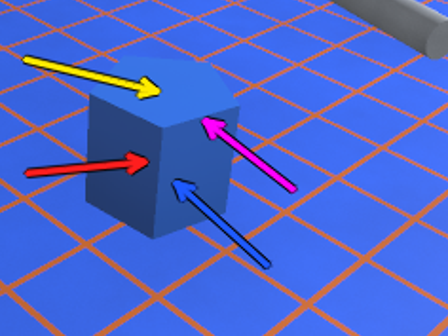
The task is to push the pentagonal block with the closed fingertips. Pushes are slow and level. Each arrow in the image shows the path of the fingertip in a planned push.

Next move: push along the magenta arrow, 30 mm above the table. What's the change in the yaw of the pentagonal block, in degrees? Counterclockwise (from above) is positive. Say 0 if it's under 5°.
31
